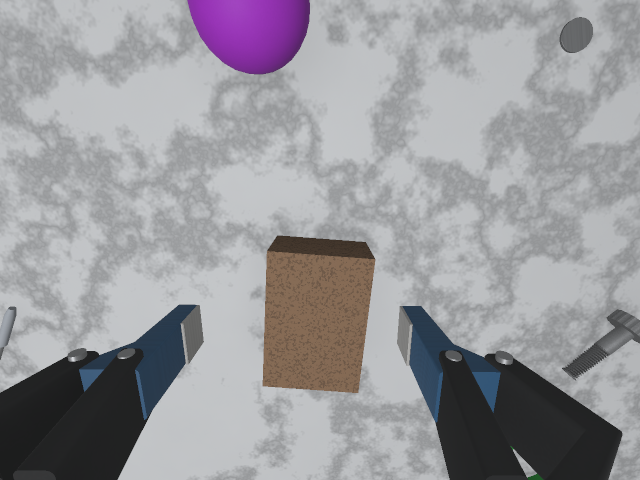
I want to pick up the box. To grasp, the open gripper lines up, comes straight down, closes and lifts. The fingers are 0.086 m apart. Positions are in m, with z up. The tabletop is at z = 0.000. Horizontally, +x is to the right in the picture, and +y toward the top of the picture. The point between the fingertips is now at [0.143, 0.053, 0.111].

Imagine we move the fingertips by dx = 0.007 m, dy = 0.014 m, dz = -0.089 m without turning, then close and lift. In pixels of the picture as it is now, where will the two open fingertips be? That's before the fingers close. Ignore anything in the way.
[258, 242] and [377, 242]

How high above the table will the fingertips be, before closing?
0.022 m

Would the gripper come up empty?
No

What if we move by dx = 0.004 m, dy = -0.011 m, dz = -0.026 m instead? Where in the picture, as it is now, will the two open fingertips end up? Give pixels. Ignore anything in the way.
[231, 316] and [393, 317]

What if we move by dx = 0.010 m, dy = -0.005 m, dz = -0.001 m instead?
[226, 333] and [419, 334]

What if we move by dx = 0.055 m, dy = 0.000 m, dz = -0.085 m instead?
[325, 261] and [445, 262]

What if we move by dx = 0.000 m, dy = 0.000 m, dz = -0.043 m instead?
[231, 284] and [379, 285]
